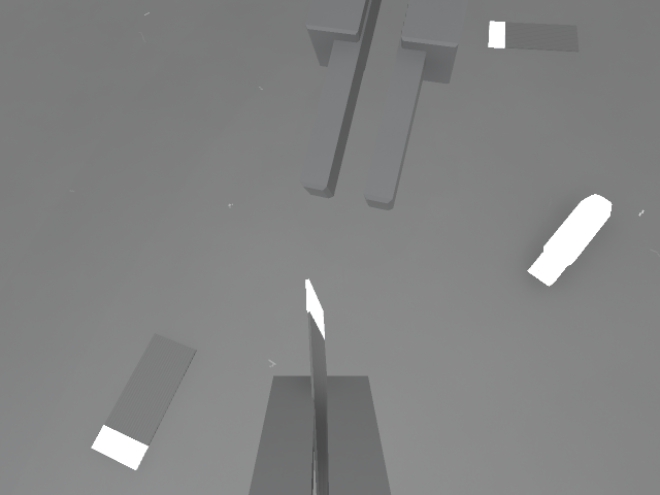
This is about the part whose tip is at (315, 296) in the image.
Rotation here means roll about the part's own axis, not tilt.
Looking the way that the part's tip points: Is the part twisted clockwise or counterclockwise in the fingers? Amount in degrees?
10° counterclockwise
